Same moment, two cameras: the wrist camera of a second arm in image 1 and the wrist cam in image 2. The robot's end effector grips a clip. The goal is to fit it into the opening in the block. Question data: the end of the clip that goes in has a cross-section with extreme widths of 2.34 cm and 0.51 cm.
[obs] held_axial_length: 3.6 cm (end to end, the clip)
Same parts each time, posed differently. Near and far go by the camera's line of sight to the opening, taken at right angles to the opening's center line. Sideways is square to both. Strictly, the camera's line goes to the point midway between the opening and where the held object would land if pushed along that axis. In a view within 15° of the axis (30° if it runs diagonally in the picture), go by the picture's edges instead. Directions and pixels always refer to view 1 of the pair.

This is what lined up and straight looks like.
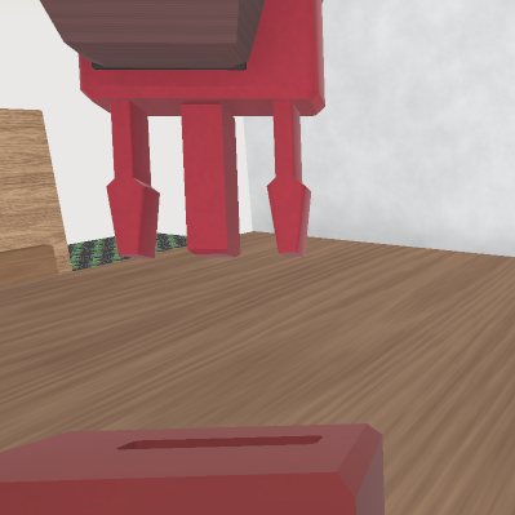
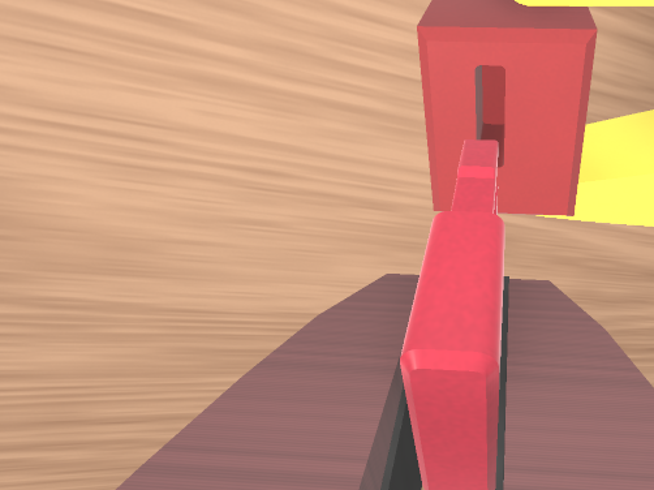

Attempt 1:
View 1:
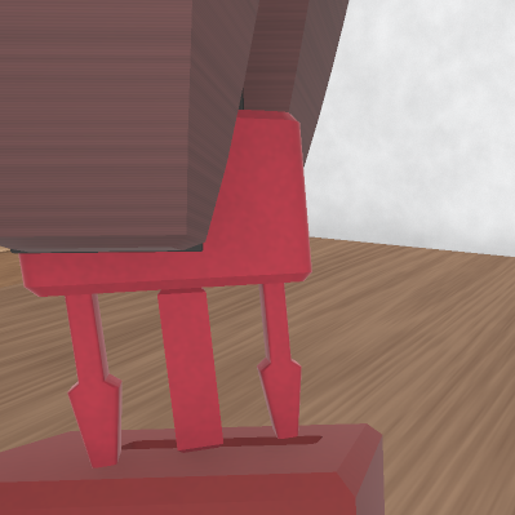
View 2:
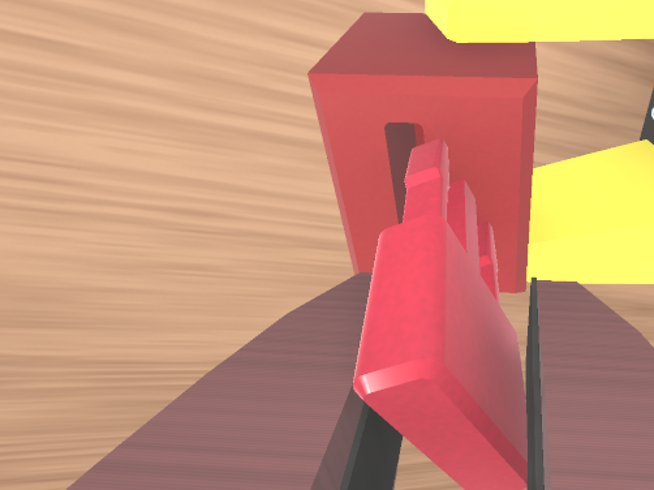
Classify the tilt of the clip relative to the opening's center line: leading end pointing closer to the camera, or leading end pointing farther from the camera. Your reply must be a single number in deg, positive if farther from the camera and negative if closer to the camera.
6
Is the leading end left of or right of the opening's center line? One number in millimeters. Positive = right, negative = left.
-2.5
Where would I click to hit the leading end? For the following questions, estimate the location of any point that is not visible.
[200, 444]

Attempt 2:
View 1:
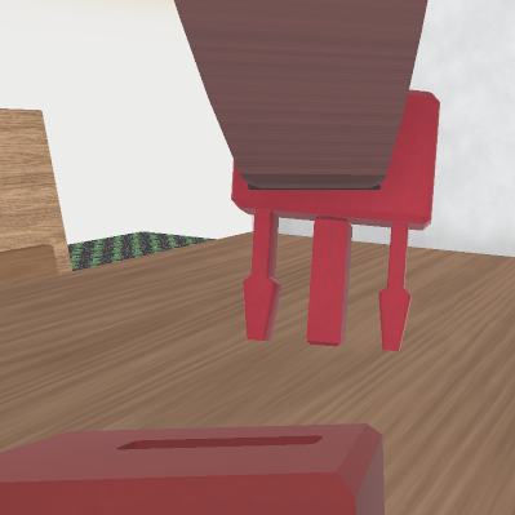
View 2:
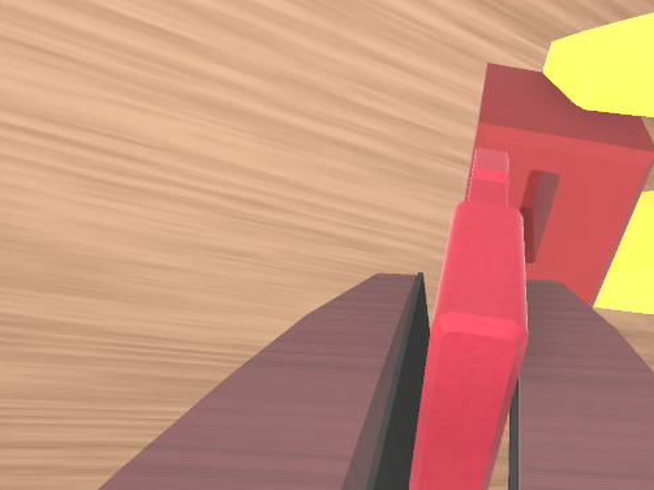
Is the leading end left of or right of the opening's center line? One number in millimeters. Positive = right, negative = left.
13.6
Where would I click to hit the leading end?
[325, 344]

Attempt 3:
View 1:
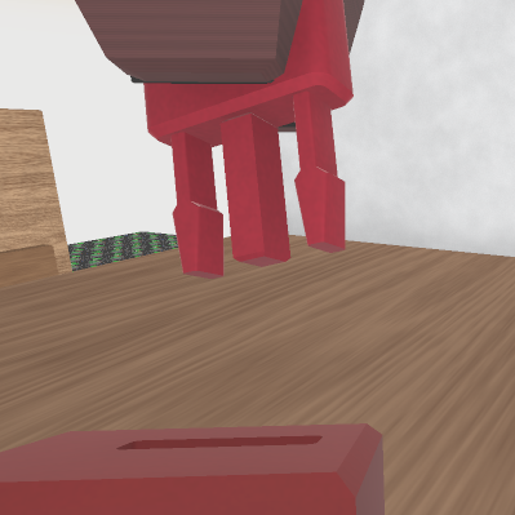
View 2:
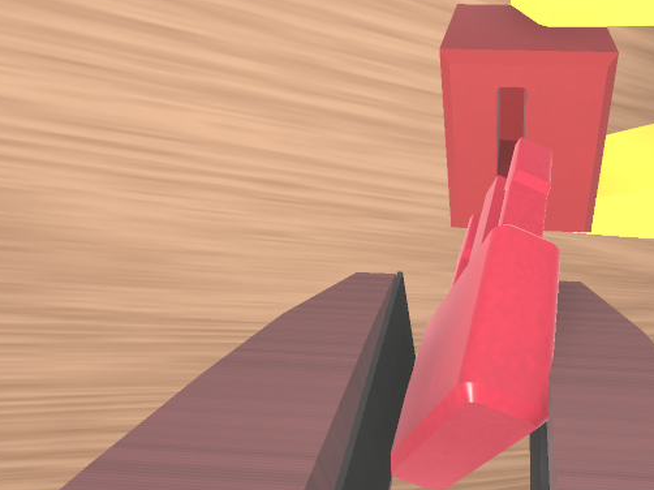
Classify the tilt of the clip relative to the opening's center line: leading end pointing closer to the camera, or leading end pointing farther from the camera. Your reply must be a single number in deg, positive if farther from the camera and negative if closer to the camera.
-8
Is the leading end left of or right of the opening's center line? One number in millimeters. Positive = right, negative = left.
5.5
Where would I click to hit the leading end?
[262, 261]

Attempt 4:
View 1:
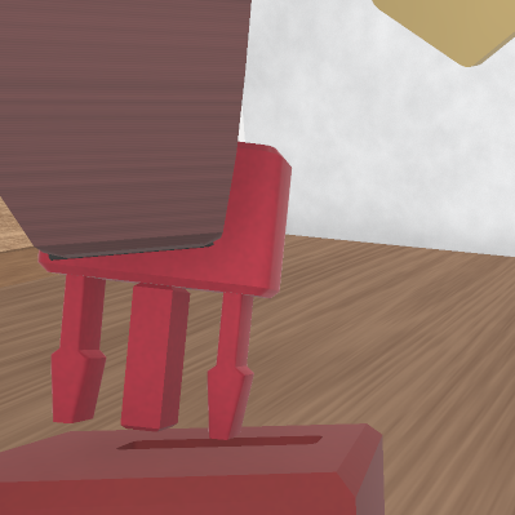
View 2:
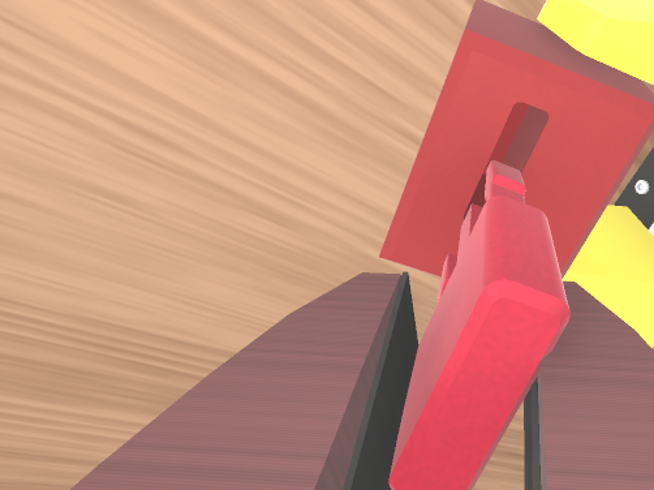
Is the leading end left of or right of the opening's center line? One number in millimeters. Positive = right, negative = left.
-8.3
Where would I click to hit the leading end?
[149, 427]

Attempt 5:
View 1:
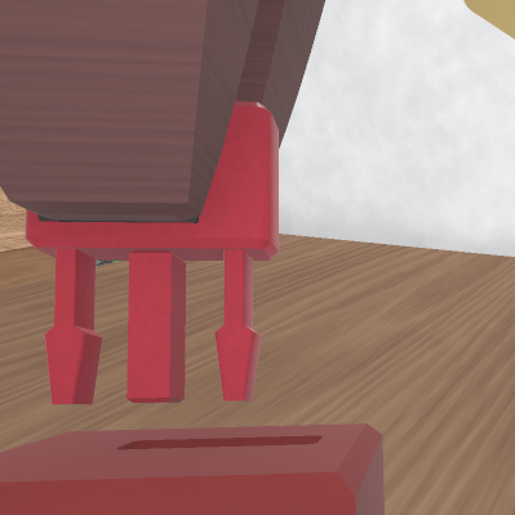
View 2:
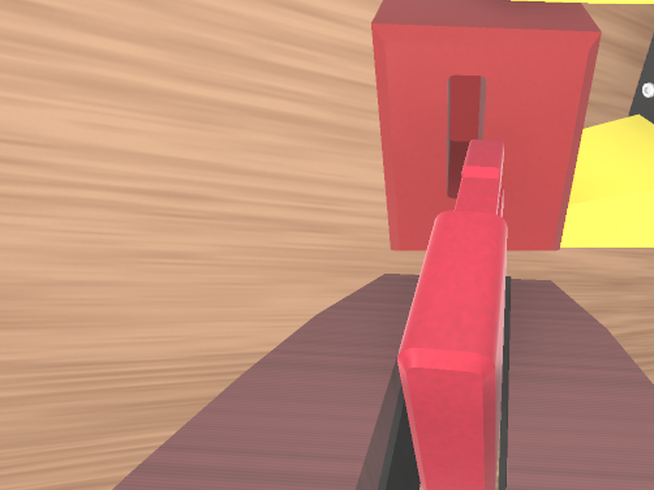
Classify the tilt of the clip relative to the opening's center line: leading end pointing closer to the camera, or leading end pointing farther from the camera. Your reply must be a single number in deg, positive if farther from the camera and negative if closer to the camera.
-7
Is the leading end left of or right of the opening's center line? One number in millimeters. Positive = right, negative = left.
-7.2
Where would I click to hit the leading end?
[156, 402]
